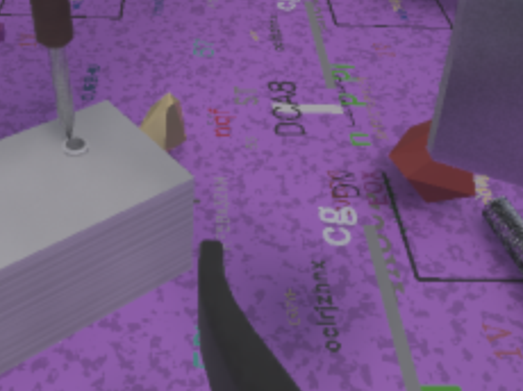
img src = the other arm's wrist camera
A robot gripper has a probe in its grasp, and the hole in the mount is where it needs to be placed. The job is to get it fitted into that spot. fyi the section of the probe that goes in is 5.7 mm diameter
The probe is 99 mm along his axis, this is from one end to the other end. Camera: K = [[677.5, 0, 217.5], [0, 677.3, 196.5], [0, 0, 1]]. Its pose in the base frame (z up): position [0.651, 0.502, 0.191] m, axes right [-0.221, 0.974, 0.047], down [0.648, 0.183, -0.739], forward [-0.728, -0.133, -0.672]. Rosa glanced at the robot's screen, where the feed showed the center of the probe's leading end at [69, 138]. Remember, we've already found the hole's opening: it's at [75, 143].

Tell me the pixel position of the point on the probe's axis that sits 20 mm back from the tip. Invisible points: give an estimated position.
[62, 89]

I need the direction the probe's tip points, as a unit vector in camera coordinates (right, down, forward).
[-0.03, 0.74, 0.67]

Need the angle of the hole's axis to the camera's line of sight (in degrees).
52 deg

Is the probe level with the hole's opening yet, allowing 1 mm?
Yes

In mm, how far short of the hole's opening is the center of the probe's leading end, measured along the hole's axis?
0 mm

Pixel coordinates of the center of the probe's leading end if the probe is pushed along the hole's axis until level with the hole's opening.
[69, 138]

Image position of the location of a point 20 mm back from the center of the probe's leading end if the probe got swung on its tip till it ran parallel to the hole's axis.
[63, 89]

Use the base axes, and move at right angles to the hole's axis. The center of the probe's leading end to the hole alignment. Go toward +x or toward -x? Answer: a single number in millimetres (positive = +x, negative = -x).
2

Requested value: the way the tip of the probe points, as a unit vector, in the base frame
[0.00, 0.01, -1.00]

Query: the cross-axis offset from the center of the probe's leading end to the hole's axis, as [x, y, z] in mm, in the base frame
[2.0, 2.9, 0.0]

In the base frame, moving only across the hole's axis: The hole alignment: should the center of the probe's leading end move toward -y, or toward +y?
+y

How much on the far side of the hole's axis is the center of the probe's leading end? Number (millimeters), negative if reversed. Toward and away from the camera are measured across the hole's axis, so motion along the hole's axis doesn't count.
3

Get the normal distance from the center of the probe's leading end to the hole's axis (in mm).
4 mm
